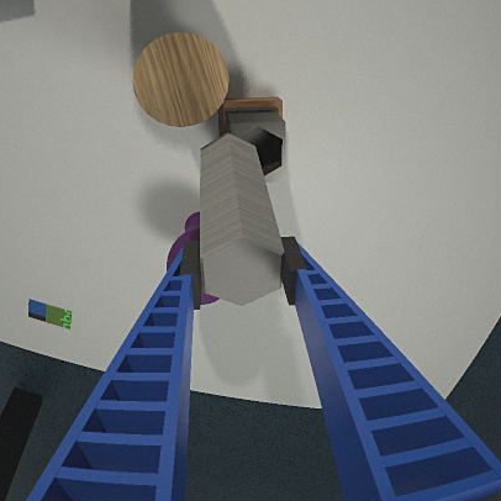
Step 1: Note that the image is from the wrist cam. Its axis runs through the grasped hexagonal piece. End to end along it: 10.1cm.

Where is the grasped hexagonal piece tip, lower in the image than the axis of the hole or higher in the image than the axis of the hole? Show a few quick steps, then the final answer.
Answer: Tip at [228, 160], hole at [258, 153]
Gap along the axis ≈ 43.0 mm
Pushed straight in, it lands at [225, 144]
Its miss has a component of 9.1 px up in the image
Scale that way ≈ 1.42 px/mm
Offset = 9.1 / 1.42 = 6.4 mm
Final answer: Higher

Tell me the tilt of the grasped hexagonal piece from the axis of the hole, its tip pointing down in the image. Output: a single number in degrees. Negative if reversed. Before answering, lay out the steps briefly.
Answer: Tip at [228, 160]
50 mm back along its center line: [233, 205]
If it were straight, that would be at [232, 188]
The difference has a component of 16.9 px down in the image
At about 1.98 px/mm, that's 16.9 / 1.98 = 8.5 mm
Its rear end leans asin(8.5 / 50) = 10° that way, so its tip points up in the image
Final answer: -10

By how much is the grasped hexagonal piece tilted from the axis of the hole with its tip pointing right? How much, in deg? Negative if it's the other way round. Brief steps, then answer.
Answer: Tip at [228, 160]
50 mm back along its center line: [233, 205]
If it were straight, that would be at [232, 188]
The difference has a component of 2.1 px right
At about 2.1 px/mm, that's 2.1 / 2.1 = 1.0 mm
Its rear end leans asin(1.0 / 50) = 1° that way, so its tip points left
Final answer: -1

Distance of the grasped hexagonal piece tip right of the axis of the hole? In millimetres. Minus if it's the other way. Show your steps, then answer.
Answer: Tip at [228, 160], hole at [258, 153]
Gap along the axis ≈ 43.0 mm
Pushed straight in, it lands at [225, 144]
Its miss has a component of 32.8 px left
Scale that way ≈ 1.46 px/mm
Offset = 32.8 / 1.46 = 22.5 mm
Final answer: -22.5

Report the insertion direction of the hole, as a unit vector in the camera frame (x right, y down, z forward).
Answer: [-0.01, -0.37, 0.93]

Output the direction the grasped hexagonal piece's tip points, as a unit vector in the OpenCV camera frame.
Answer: [-0.03, -0.52, 0.85]

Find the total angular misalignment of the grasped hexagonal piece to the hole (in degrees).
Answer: 10°
